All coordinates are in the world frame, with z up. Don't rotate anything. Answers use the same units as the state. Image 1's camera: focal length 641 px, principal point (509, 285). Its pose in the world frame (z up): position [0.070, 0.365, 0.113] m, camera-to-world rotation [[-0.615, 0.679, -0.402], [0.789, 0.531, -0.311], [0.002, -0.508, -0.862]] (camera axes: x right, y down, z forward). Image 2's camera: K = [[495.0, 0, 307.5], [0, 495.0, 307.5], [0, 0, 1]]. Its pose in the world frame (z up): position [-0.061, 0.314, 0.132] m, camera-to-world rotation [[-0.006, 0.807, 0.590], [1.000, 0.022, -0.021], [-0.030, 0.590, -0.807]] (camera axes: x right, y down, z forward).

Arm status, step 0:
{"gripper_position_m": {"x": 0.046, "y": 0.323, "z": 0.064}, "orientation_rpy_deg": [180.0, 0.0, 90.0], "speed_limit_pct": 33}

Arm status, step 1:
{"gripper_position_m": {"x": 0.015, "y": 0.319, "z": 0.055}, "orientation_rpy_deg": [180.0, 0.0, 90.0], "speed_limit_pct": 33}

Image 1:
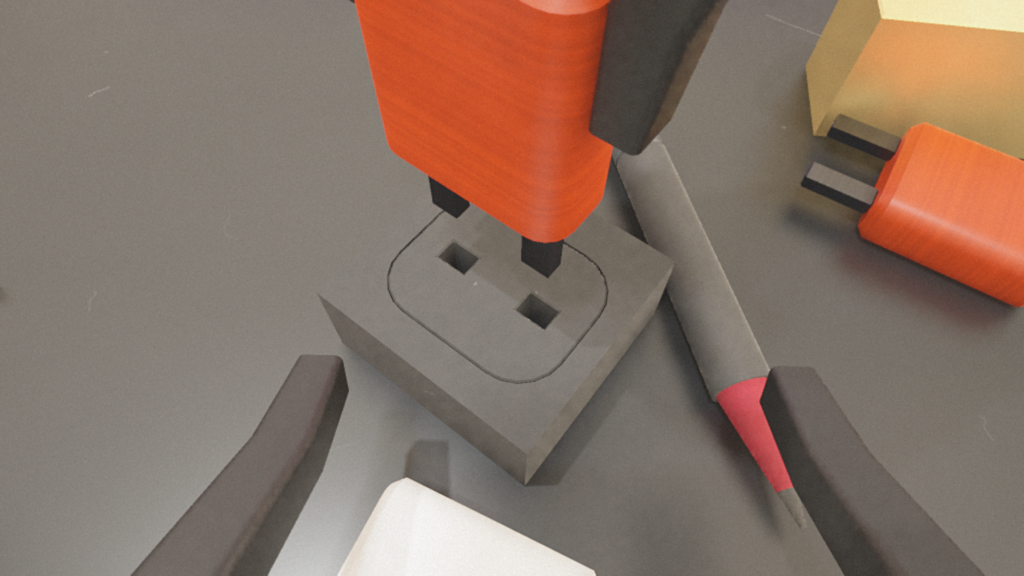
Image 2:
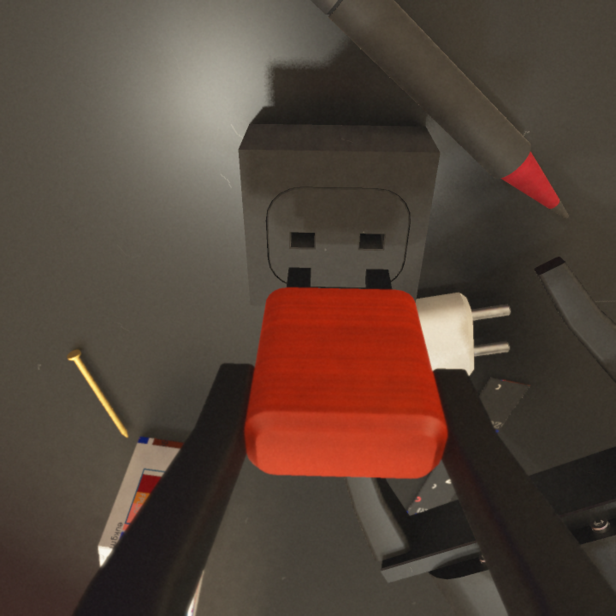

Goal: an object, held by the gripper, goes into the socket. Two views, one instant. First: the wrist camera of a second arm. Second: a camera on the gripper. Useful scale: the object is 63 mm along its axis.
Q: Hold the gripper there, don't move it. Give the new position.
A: {"x": 0.015, "y": 0.319, "z": 0.055}
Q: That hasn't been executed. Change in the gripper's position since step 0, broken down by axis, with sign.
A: {"x": -0.031, "y": -0.004, "z": -0.009}
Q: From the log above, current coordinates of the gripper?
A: {"x": 0.015, "y": 0.319, "z": 0.055}
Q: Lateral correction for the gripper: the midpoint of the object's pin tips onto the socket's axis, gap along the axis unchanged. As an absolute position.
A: {"x": 0.015, "y": 0.319, "z": 0.055}
